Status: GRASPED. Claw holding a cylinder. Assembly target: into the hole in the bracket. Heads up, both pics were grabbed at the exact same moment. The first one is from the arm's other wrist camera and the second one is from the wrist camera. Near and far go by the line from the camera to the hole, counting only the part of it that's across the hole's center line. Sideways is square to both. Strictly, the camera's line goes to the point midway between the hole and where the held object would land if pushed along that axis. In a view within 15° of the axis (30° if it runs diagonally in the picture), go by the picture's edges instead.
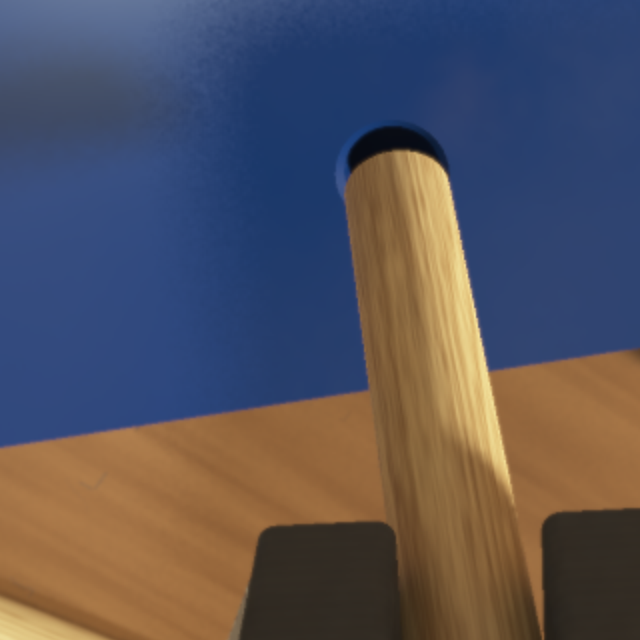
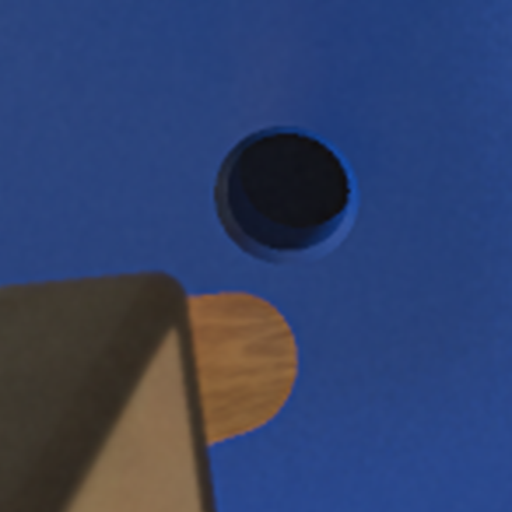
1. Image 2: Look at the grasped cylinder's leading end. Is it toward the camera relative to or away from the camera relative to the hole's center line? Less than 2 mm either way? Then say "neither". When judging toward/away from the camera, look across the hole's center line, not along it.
away
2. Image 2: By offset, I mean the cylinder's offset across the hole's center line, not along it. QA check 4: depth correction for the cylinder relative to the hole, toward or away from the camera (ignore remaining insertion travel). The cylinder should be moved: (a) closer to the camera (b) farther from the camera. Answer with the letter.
a
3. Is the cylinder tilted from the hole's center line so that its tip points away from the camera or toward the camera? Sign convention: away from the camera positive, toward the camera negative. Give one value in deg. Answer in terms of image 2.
15.7
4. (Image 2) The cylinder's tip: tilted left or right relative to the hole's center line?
right
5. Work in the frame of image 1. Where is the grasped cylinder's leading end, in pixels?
(396, 192)
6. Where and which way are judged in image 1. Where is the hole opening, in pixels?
(392, 174)
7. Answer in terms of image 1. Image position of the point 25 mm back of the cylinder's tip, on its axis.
(428, 380)
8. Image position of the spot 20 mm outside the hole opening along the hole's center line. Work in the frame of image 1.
(388, 238)
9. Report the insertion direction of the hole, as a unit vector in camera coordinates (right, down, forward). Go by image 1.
[-0.04, -0.37, 0.93]
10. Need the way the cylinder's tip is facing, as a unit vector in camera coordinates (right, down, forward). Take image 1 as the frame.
[-0.16, -0.68, 0.72]
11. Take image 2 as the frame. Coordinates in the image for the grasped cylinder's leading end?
(231, 362)
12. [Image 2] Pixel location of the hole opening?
(286, 196)
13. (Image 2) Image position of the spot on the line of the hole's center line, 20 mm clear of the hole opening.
(241, 288)
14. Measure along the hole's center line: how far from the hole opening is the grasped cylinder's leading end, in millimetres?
21 mm
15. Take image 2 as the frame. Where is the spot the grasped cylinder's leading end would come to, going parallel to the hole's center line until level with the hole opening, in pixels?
(280, 254)
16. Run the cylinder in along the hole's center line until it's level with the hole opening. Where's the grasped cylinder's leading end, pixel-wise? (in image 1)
(400, 129)
